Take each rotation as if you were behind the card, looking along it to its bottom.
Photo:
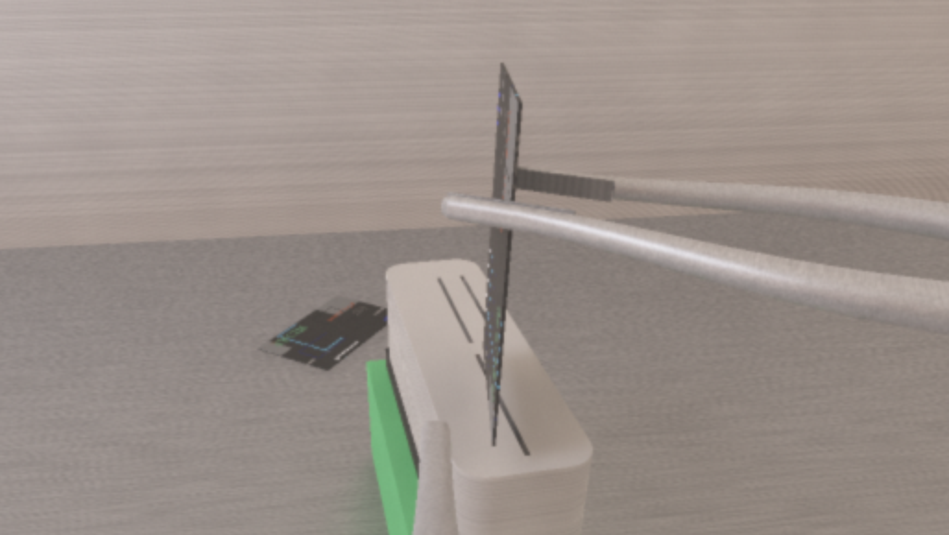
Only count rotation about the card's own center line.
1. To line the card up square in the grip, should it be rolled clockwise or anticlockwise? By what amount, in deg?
26° clockwise
